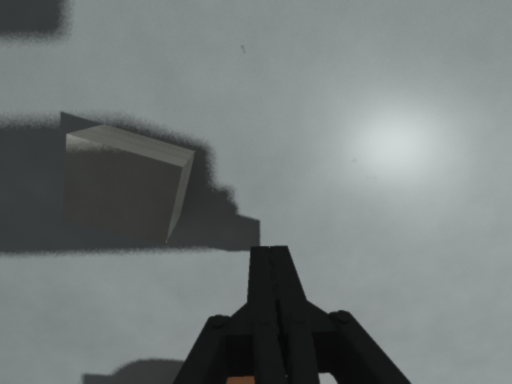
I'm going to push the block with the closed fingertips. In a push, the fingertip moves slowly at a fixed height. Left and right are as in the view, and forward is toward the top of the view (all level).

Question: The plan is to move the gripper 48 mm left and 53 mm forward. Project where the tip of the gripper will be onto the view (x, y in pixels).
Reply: [161, 165]

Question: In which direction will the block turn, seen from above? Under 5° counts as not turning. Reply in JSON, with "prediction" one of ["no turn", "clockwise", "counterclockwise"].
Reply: {"prediction": "counterclockwise"}

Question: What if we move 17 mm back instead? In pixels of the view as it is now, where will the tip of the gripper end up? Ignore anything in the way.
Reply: [268, 287]

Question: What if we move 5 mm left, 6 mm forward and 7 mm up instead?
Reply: [260, 261]
